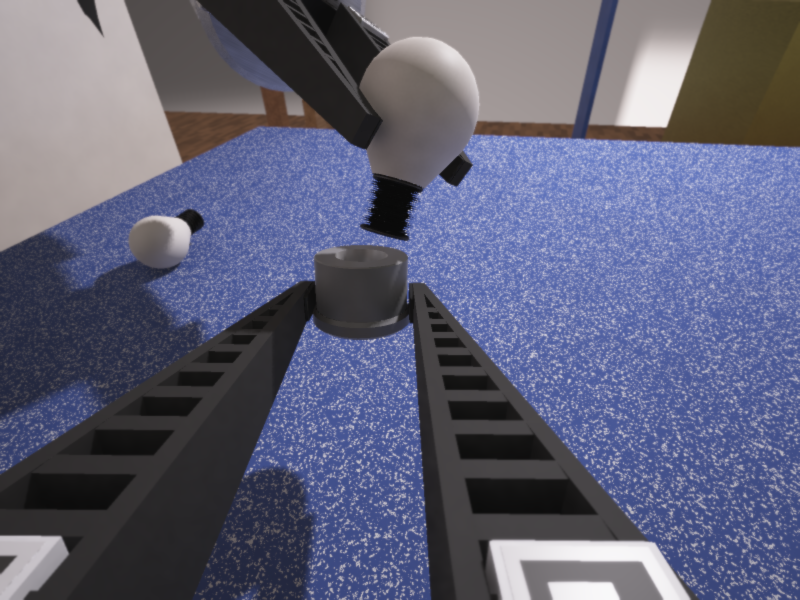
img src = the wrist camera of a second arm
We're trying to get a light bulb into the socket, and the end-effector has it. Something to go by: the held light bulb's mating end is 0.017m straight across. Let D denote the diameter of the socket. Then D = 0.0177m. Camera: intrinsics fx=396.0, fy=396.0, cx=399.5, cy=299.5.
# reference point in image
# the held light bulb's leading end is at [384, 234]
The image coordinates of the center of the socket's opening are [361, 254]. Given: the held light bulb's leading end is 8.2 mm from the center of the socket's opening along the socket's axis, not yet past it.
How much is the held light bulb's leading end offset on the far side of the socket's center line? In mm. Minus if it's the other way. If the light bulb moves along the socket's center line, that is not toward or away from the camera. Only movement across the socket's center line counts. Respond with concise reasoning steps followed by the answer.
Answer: Leading end at [384, 234], socket at [361, 254]
Gap along the axis ≈ 8.2 mm
Pushed straight in, it lands at [384, 259]
Its miss has a component of 4.2 px toward the camera
Scale that way ≈ 0.75 px/mm
Offset = 4.2 / 0.75 = 5.6 mm
Answer: -5.6
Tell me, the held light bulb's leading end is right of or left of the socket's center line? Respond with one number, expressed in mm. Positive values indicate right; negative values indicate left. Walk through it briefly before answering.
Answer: Leading end at [384, 234], socket at [361, 254]
Gap along the axis ≈ 8.2 mm
Pushed straight in, it lands at [384, 259]
Its miss has a component of 22.7 px right
Scale that way ≈ 3.01 px/mm
Offset = 22.7 / 3.01 = 7.5 mm
Answer: +7.5
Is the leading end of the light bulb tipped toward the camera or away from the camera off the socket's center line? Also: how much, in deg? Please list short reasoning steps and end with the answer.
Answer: If it were straight, the light bulb would be seen about 79° from end-on
It's seen about 87° from end-on
Its back end leans 87 - 79 = 8° away from the camera, so its leading end points toward the camera
Answer: 8 degrees toward
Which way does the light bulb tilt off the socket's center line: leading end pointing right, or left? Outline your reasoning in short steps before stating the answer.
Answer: Leading end at [384, 234]
50 mm back along its center line: [428, 68]
If it were straight, that would be at [385, 53]
The difference has a component of 45.1 px right
At about 3.51 px/mm, that's 45.1 / 3.51 = 12.8 mm
Its back end leans asin(12.8 / 50) = 15° that way, so its leading end points left
Answer: Left
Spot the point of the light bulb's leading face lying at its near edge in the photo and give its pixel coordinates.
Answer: [385, 236]
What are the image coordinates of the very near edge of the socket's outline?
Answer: [360, 261]
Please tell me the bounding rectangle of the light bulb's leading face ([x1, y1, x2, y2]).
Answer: [360, 227, 407, 241]
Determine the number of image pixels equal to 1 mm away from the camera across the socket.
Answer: 0.7
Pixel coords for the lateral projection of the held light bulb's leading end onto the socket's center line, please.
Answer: [361, 230]
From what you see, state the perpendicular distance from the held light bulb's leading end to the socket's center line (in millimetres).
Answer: 9.4
